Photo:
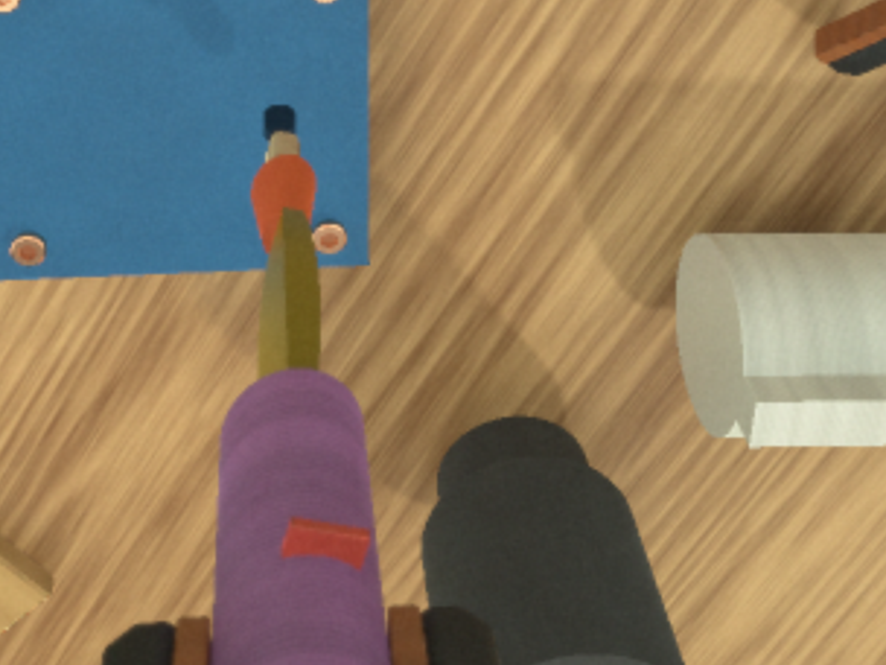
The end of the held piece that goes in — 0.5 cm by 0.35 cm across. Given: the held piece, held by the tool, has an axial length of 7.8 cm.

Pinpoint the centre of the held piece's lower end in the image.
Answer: (282, 149)
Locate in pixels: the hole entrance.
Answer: (279, 124)
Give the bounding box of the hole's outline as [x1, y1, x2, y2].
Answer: [263, 104, 295, 143]
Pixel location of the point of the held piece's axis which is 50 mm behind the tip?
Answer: (292, 447)
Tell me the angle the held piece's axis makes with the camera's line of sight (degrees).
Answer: 29.8°
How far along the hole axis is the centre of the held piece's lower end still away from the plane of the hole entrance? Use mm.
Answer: 10.3 mm
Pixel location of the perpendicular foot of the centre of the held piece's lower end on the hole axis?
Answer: (280, 165)
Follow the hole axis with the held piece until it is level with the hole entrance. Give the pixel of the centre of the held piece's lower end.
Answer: (281, 108)
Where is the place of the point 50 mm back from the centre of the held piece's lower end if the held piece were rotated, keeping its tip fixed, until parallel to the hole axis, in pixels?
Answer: (288, 452)
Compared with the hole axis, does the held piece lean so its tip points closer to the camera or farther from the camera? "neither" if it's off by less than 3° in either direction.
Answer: neither
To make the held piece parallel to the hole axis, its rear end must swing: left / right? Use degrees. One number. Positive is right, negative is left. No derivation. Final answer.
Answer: -0.4
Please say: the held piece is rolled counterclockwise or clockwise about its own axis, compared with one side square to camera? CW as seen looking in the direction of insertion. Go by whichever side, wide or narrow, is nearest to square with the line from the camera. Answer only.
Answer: clockwise
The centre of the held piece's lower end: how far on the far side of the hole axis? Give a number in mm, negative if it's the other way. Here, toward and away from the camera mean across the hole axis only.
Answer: -2.3
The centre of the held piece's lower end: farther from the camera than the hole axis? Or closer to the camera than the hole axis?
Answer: closer
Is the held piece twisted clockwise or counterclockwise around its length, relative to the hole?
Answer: clockwise
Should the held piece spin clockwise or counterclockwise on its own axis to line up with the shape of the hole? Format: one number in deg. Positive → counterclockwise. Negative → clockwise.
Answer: 15.6
